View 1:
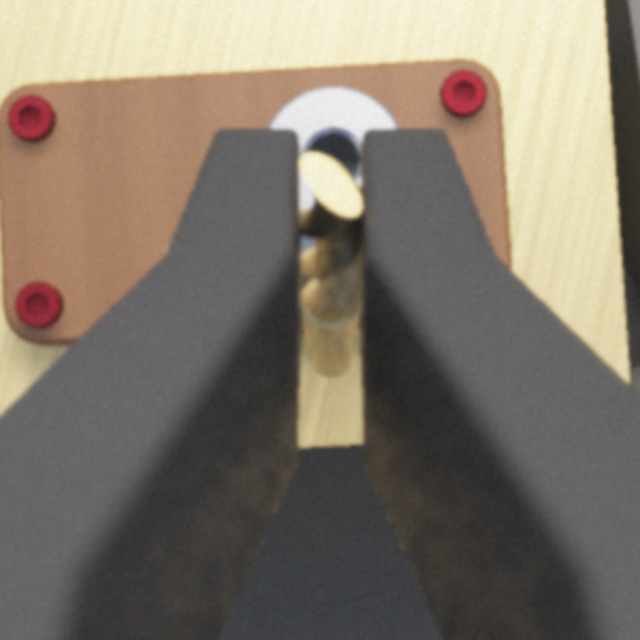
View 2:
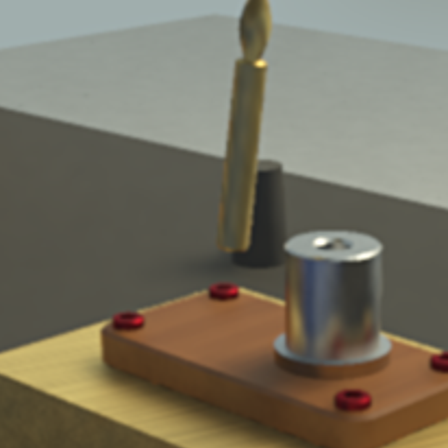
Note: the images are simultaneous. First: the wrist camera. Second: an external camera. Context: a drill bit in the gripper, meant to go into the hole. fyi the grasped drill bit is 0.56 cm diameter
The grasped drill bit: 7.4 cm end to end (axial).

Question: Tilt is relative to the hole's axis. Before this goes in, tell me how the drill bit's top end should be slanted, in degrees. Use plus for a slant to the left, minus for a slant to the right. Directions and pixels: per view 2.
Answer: +6°

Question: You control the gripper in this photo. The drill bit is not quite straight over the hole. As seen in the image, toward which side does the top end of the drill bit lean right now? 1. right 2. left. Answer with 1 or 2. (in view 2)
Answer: 1

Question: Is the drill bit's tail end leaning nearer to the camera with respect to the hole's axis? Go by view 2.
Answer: No

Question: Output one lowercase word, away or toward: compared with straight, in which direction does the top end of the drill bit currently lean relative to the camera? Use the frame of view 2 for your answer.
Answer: away

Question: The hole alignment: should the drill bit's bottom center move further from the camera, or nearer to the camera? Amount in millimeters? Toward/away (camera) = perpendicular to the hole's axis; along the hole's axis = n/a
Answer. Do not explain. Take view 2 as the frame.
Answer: 16.3 mm further

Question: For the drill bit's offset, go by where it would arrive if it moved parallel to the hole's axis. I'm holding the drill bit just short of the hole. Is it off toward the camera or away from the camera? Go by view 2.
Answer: It's off toward the camera.
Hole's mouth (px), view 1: (333, 158)
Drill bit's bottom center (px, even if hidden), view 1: (330, 355)
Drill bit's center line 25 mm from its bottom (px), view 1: (330, 316)
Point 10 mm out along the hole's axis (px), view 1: (331, 143)
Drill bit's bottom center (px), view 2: (231, 248)
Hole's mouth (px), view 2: (333, 244)
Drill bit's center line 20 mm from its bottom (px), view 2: (243, 135)
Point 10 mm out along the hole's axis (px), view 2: (333, 191)
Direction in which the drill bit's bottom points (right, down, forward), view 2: [-0.12, 0.98, 0.18]
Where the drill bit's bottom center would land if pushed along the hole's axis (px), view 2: (231, 271)
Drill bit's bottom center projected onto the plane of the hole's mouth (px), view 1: (331, 356)
